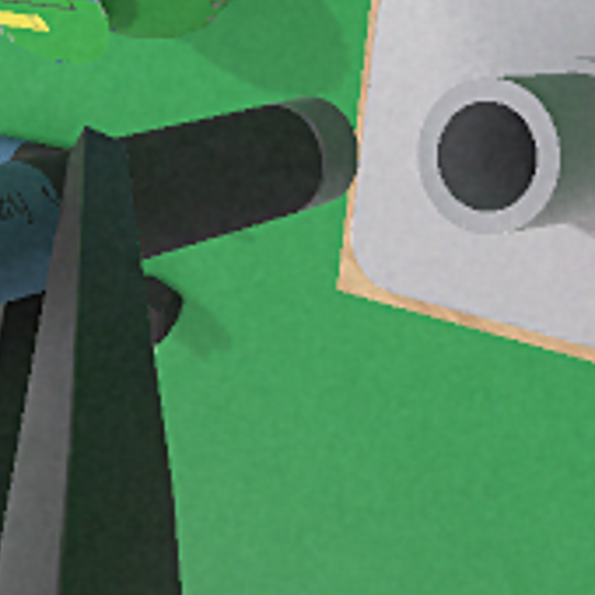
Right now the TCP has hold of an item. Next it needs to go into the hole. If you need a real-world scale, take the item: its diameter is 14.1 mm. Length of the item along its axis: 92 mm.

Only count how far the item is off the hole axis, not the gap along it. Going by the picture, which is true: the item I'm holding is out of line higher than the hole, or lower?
higher
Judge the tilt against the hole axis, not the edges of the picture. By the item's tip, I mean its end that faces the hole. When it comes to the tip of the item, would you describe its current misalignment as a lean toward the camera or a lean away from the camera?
Away
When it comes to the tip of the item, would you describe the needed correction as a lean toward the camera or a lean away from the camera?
Toward
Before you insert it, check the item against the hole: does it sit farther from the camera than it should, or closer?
Farther
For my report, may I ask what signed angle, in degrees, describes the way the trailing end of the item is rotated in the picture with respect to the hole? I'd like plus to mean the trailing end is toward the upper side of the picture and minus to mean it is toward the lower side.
-5°
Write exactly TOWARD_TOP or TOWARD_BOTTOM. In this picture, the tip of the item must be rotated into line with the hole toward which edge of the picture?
TOWARD_BOTTOM
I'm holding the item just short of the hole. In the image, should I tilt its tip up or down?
Down
